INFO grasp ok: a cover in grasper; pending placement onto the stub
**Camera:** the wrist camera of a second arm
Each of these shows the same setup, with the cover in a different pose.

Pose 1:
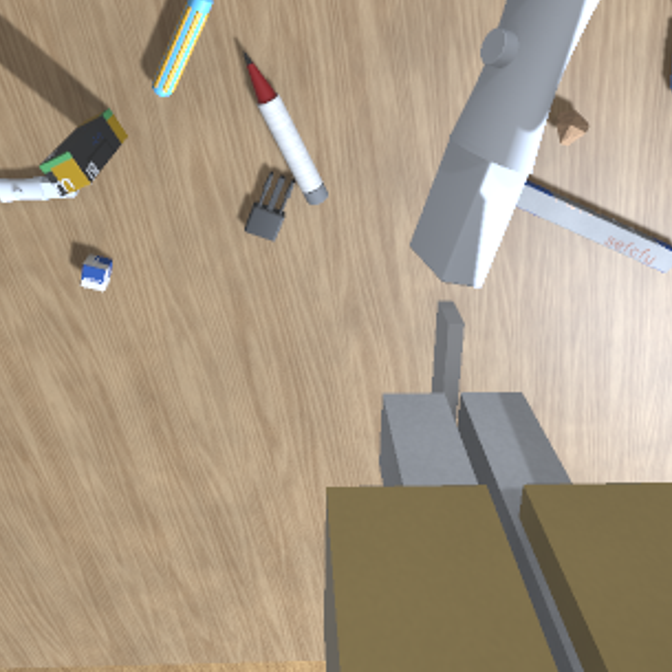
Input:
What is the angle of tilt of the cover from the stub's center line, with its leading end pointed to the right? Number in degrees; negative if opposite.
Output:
-16.0

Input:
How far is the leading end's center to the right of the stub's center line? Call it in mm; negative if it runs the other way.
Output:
-1.7

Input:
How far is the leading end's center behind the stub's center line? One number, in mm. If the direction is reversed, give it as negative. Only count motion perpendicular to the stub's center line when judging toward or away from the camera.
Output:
-0.5

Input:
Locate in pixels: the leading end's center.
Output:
(443, 266)

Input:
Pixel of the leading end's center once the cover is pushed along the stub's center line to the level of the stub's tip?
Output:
(440, 311)

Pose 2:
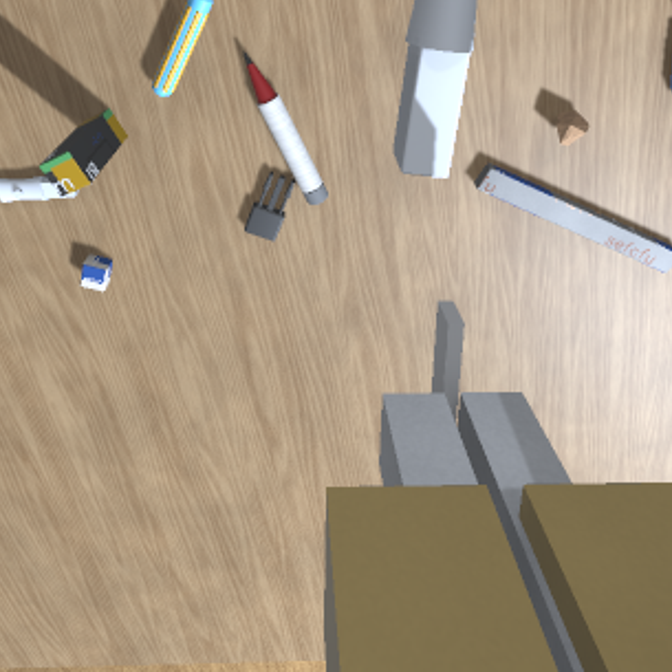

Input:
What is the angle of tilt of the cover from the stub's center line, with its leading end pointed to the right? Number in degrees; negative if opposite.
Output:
-5.6

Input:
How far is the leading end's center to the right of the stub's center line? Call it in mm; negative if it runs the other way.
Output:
-6.8

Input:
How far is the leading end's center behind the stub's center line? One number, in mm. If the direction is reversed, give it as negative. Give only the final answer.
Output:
5.1

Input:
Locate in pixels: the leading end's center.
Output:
(418, 164)

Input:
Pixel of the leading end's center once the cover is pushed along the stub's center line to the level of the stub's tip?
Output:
(411, 291)

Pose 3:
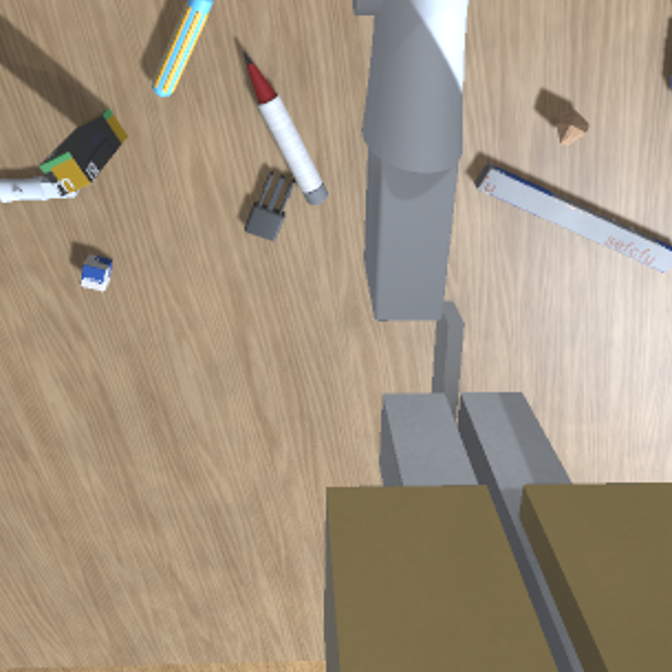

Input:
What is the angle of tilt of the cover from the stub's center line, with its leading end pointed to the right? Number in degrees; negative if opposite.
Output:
-1.3

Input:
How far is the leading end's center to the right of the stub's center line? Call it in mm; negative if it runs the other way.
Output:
-7.1

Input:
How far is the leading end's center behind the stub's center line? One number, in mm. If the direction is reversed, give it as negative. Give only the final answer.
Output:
-26.8

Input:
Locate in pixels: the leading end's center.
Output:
(399, 288)

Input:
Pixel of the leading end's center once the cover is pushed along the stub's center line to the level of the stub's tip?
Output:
(393, 414)

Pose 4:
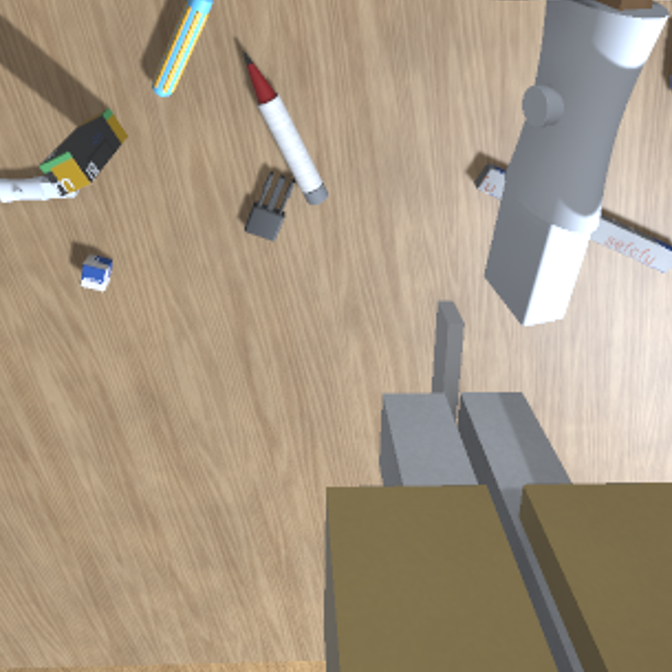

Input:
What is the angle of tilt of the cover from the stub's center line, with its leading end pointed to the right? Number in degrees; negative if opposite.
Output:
-5.6

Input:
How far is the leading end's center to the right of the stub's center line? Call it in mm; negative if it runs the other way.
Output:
10.9

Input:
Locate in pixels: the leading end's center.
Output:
(521, 296)

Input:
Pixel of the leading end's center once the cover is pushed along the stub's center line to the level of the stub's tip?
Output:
(519, 313)

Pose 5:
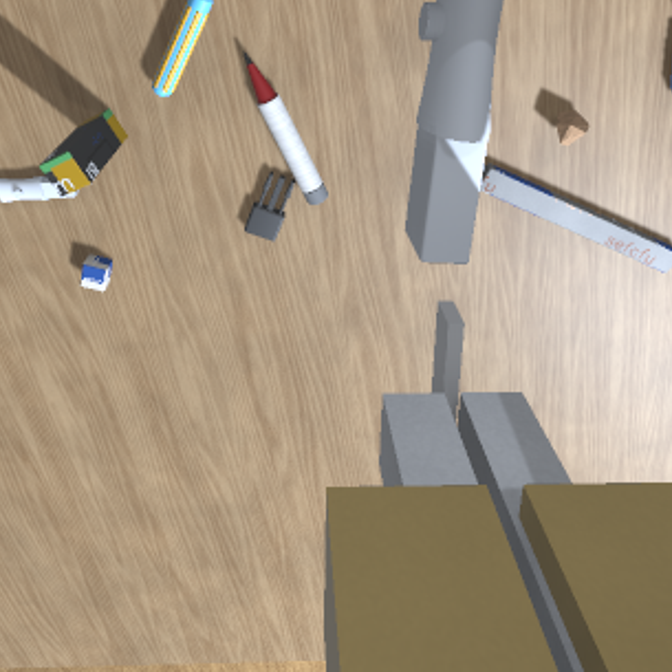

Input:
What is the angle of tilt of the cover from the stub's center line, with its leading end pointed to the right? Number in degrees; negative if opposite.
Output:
-3.6

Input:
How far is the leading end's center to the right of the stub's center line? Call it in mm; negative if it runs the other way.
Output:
-3.3

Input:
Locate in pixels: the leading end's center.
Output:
(434, 246)

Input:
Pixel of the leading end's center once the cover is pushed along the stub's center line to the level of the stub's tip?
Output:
(430, 311)

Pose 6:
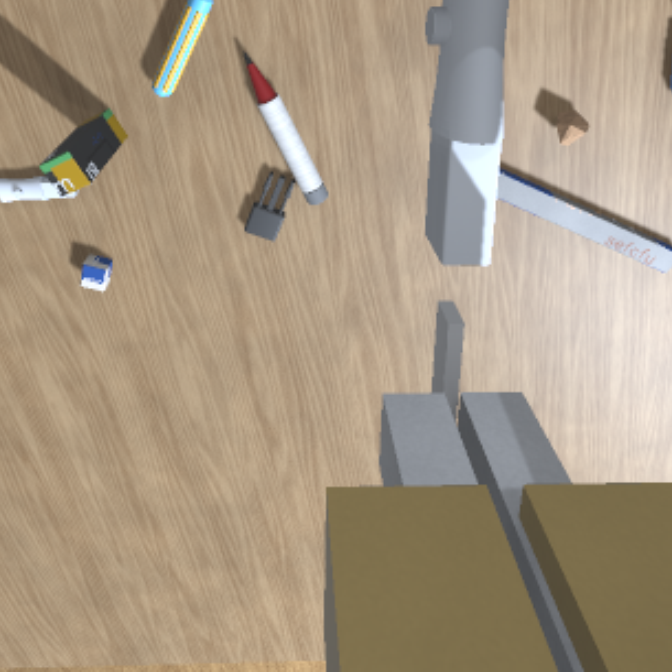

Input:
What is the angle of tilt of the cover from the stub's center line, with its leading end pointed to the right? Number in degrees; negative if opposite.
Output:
0.0

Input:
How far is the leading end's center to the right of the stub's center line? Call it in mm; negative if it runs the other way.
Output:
0.0

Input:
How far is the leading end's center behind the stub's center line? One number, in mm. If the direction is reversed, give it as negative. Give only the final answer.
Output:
0.0

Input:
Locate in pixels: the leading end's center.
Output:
(455, 249)

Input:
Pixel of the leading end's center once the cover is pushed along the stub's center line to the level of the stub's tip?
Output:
(450, 311)

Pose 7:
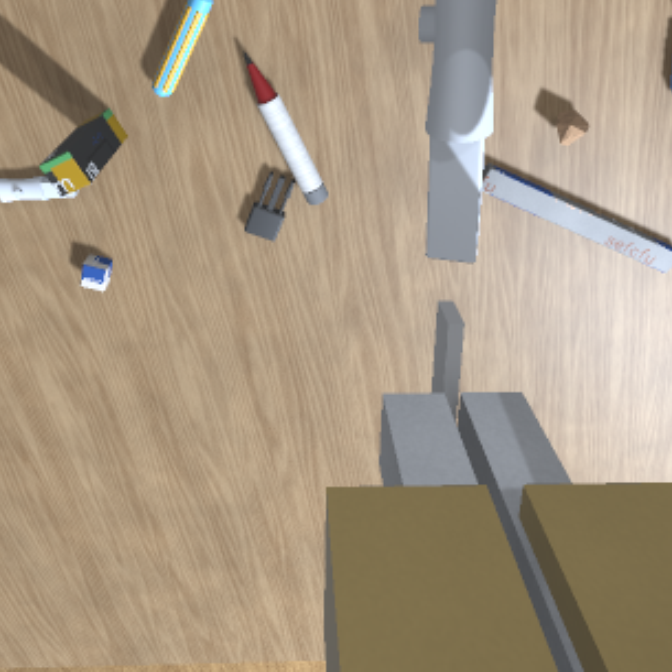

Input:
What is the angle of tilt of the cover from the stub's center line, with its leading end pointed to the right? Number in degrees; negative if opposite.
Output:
1.3

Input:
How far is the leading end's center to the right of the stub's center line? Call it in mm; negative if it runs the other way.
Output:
-0.4

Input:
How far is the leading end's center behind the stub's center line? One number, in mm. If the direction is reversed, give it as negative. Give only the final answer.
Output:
1.2

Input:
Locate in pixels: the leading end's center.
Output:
(453, 244)

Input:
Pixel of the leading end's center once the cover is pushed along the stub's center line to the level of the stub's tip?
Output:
(448, 307)
